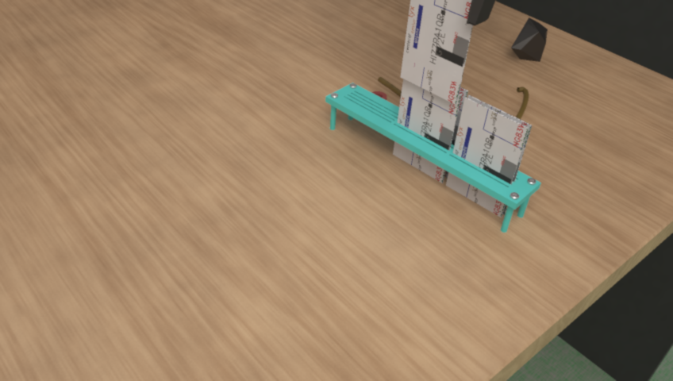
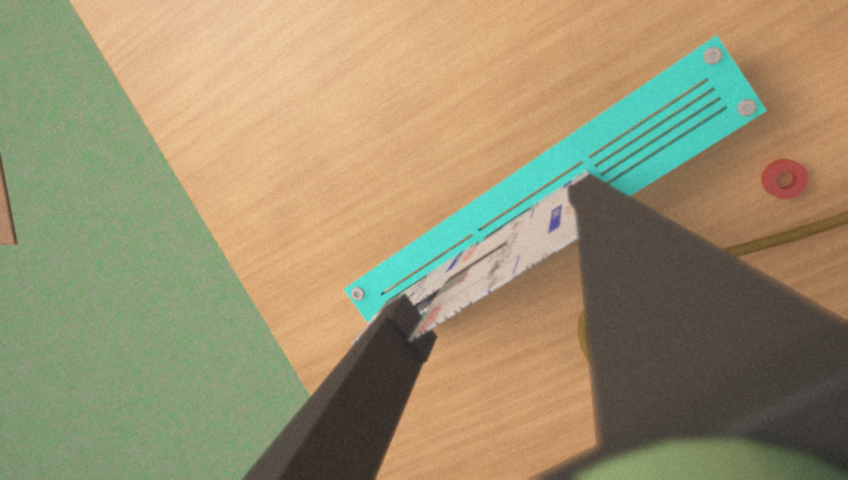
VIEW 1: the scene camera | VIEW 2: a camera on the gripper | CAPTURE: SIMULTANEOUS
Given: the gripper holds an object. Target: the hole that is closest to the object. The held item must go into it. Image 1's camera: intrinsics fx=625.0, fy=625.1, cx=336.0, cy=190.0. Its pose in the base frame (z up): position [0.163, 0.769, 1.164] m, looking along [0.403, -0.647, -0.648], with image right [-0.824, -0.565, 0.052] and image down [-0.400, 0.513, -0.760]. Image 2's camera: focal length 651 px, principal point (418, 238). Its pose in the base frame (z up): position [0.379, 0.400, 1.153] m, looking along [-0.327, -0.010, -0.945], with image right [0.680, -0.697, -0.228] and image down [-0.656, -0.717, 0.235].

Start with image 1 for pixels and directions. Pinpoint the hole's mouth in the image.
(419, 137)

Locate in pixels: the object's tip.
(427, 90)

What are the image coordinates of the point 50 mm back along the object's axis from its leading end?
(437, 30)

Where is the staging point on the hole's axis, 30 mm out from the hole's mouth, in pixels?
(424, 106)

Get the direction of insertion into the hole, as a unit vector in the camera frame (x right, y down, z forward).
[-0.05, 0.76, 0.65]

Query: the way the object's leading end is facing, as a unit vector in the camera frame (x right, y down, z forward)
[-0.05, 0.76, 0.65]

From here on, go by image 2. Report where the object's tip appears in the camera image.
(520, 218)

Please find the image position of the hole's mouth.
(528, 197)

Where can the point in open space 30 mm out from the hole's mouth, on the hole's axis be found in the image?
(523, 210)

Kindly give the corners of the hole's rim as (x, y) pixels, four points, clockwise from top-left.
(479, 228), (579, 161), (581, 164), (480, 230)

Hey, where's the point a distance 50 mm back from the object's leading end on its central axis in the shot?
(507, 252)

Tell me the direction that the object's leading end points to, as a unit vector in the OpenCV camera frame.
[0.23, -0.23, 0.95]

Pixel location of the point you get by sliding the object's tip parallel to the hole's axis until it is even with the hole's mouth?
(528, 197)

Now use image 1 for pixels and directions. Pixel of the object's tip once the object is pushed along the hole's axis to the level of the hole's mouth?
(419, 138)

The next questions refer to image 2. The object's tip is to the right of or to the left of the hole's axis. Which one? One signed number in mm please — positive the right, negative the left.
-0.1
